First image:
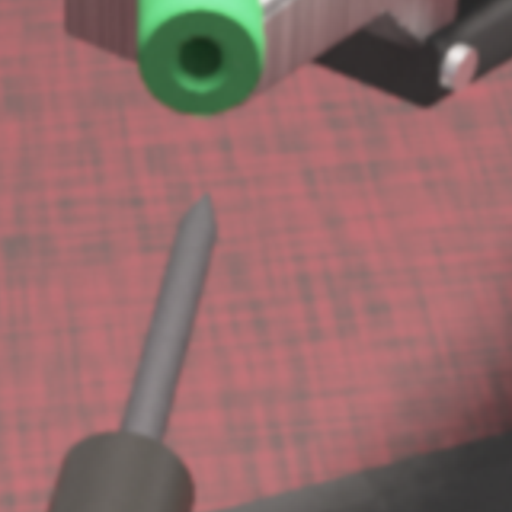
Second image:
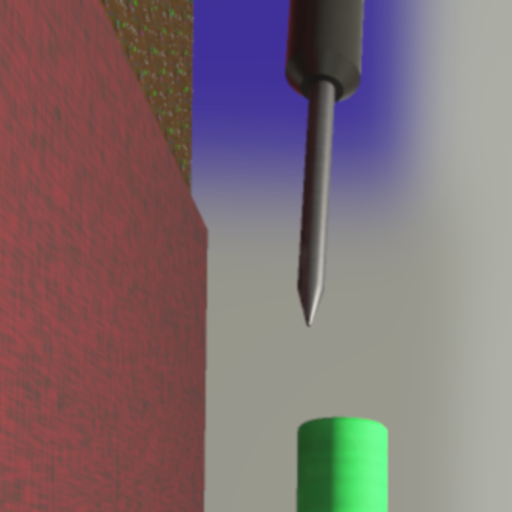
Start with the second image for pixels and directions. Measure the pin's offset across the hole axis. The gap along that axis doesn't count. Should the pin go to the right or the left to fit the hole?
It should go to the right.
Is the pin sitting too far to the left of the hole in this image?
Yes
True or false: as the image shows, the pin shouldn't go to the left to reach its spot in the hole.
True
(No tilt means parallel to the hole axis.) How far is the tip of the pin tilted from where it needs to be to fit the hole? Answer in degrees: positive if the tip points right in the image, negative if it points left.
-2°
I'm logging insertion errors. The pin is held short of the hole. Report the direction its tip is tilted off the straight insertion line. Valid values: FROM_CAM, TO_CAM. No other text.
TO_CAM
